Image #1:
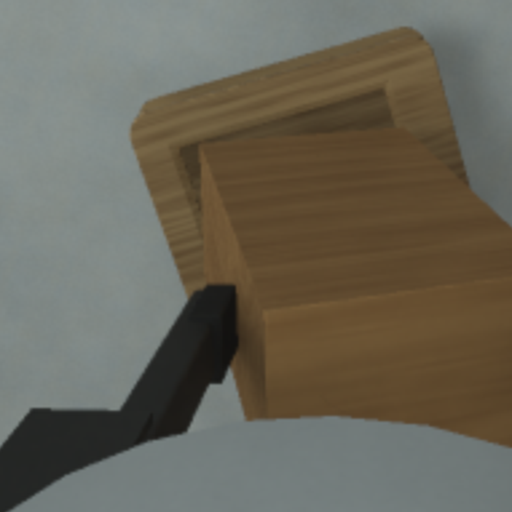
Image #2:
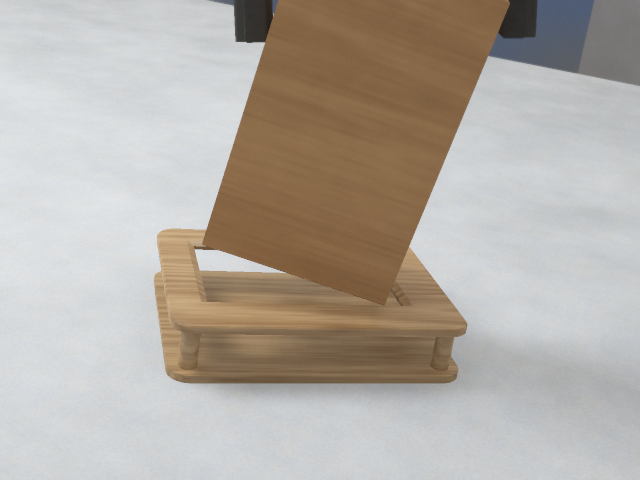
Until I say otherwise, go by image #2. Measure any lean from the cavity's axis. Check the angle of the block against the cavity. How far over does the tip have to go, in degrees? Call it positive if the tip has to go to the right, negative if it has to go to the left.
+11°
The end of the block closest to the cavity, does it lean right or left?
It leans left.
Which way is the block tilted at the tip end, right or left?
Left
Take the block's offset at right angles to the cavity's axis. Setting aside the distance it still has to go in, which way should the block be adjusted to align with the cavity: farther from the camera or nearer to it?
Farther
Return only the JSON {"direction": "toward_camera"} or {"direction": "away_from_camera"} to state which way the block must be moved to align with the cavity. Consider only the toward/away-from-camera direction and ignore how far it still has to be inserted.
{"direction": "away_from_camera"}
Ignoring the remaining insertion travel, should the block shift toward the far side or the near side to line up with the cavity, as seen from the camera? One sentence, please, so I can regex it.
It should shift toward the far side.
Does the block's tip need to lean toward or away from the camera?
It needs to lean toward the camera.
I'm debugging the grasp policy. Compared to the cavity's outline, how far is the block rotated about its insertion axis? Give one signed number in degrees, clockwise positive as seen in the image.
16°
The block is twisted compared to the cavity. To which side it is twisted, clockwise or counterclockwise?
Clockwise
